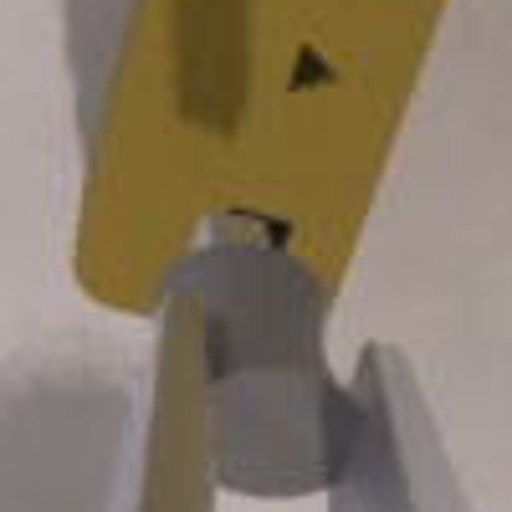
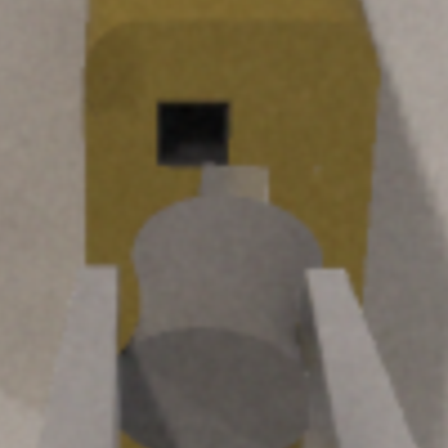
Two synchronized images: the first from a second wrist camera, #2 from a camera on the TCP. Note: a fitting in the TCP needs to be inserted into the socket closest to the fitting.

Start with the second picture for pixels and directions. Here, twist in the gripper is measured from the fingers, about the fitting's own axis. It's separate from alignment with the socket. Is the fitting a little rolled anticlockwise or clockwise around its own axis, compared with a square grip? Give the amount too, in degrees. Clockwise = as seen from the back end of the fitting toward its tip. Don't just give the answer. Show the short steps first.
Across its tip, its midline runs from (203, 191) to (268, 195)
Square in the fingers, that would run from (203, 191) to (268, 195)
So it's rolled about 0°
Final answer: 0°

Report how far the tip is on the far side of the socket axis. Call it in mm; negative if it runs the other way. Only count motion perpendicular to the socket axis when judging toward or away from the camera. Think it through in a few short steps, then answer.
The second picture: tip at (235, 193), socket at (193, 134)
The first picture: tip at (225, 239), socket at (252, 243)
Let g be the gap along the axis, d the offset away from the second picture's camera, and s the offset to the right in the second picture
s ≈ 3.7 mm
In the second picture it looks 6.1 mm out along the axis: 0.43 g + 0.9 d - 0.02 s = 6.1
In the first picture it looks -0.5 mm out along the axis: 0.46 g - 0.86 d - 0.21 s = -0.5
Solving: g = 7.1 mm, d = 3.5 mm
Final answer: +3.5

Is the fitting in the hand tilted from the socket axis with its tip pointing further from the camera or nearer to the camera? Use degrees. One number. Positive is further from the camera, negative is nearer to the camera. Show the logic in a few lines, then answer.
Tip at (235, 193)
30 mm back along its center line: (214, 357)
If it were straight, that would be at (253, 356)
The difference has a component of 0.3 px nearer to the camera
At about 9.94 px/mm, that's 0.3 / 9.94 = 0.0 mm
Its back end leans asin(0.0 / 30) = 0° that way
Final answer: 0

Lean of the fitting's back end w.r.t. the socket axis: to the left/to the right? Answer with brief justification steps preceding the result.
Tip at (235, 193)
30 mm back along its center line: (214, 357)
If it were straight, that would be at (253, 356)
The difference has a component of 39.0 px to the left
At about 11.78 px/mm, that's 39.0 / 11.78 = 3.3 mm
Its back end leans asin(3.3 / 30) = 6° that way, so its tip points to the right
Final answer: left
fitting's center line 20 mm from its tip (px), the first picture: (250, 339)
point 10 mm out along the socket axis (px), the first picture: (254, 287)
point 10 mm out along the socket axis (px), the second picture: (196, 179)
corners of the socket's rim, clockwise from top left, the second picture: (159, 103), (227, 103), (225, 164), (158, 164)
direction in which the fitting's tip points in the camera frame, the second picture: [0.11, -0.50, 0.86]
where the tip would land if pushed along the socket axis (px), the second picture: (232, 161)
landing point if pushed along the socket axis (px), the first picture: (224, 209)
